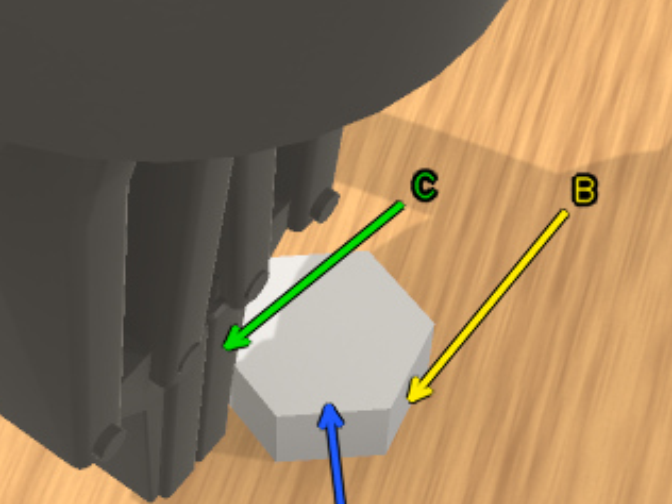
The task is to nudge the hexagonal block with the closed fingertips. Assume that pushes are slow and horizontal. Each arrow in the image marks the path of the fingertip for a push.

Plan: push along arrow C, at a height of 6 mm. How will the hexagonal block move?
It slides, and turns counterclockwise by about 50° (seen from above).
